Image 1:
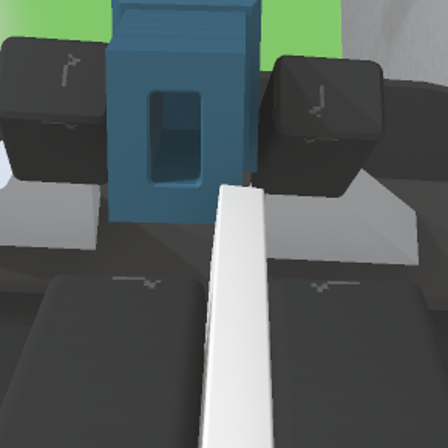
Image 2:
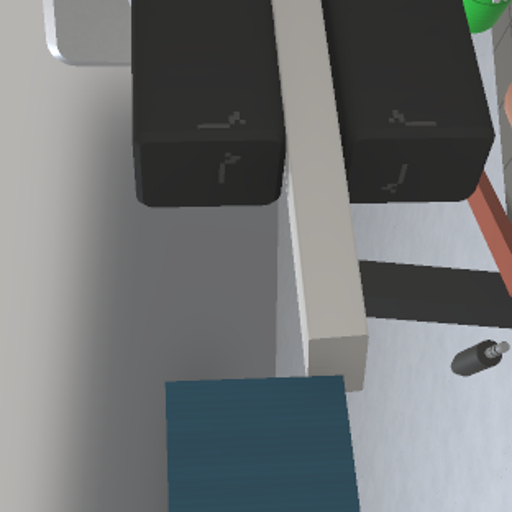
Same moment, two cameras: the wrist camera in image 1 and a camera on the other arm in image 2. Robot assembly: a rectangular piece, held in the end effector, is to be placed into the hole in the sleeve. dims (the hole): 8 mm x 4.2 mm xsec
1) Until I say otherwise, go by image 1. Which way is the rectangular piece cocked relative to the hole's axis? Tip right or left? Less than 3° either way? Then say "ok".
ok

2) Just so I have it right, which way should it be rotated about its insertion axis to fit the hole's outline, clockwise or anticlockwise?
Anticlockwise

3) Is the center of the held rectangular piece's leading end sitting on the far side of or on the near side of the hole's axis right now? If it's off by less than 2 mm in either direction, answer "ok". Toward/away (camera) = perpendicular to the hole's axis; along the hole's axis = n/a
Far side

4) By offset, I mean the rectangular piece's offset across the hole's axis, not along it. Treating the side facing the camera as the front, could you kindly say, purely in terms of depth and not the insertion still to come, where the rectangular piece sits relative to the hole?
Behind it

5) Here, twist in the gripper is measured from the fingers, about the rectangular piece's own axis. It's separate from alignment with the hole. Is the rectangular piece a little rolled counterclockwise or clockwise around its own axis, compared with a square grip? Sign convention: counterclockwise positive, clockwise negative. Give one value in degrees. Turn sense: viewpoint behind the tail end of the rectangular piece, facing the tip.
-5.3

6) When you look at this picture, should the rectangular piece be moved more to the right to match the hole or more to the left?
left

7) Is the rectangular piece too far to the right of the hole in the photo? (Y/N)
Y
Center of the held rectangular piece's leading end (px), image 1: (237,227)
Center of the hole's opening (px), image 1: (175,139)
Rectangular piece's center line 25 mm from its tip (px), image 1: (233,413)
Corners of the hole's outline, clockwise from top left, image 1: (149,92), (201,93), (200,185), (150,184)
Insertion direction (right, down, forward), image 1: [0.00, -0.30, 0.96]
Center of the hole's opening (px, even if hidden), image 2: (249,429)
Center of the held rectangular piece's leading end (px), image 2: (337,366)
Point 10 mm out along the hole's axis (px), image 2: (240,306)
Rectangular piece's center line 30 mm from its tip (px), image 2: (295,29)
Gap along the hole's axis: 0.6 mm
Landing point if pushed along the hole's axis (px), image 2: (338,375)
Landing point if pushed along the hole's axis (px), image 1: (237,224)
